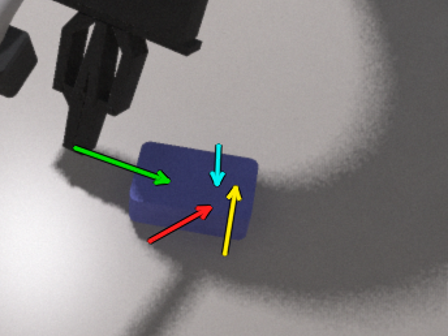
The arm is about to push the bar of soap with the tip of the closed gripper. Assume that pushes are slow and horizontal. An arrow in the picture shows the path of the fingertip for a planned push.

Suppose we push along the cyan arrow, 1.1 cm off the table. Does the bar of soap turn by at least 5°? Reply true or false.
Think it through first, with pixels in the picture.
The push goes from [218, 145] to [217, 183].
In the picture, it goes mostly down.
The center of mass is at [193, 189].
The push's line passes right of the center of mass.
Pushing down, right of the center of mass, turns it clockwise.
Answer: true
